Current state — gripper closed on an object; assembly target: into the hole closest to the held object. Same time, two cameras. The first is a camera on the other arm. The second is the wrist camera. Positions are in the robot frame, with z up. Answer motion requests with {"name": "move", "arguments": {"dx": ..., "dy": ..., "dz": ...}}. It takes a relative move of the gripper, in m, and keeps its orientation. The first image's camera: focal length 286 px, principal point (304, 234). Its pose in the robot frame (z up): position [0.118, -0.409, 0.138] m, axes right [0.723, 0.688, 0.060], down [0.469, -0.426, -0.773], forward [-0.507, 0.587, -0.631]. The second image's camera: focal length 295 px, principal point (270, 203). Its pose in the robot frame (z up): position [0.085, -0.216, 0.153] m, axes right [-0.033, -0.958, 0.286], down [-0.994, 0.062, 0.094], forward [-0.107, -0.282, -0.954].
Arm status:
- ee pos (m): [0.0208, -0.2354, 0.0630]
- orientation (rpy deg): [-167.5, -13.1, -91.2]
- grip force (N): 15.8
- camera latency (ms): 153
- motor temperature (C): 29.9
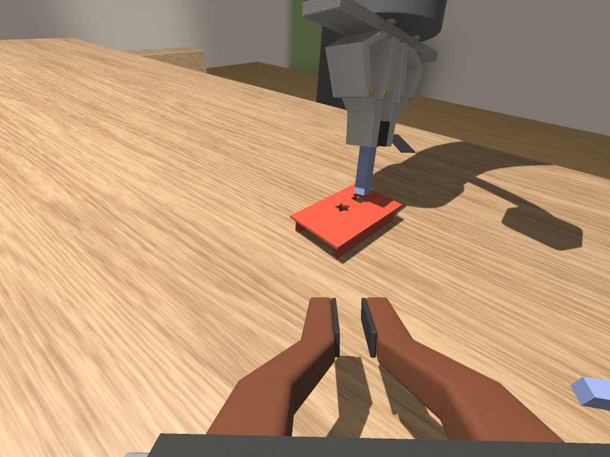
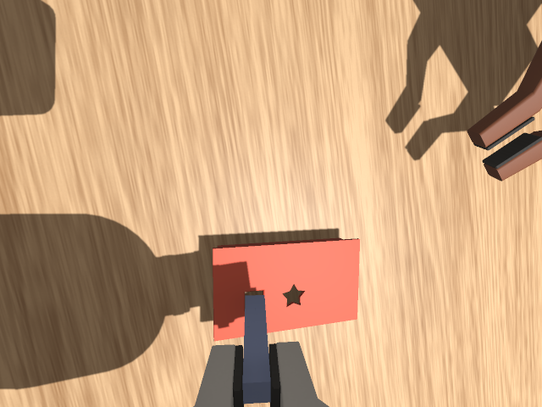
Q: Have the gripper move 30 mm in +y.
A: {"name": "move", "arguments": {"dx": 0.0000, "dy": 0.0300, "dz": 0.0000}}

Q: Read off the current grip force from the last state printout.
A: 15.8 N

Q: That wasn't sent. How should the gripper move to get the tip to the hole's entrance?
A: {"name": "move", "arguments": {"dx": -0.0009, "dy": -0.0007, "dz": -0.0045}}
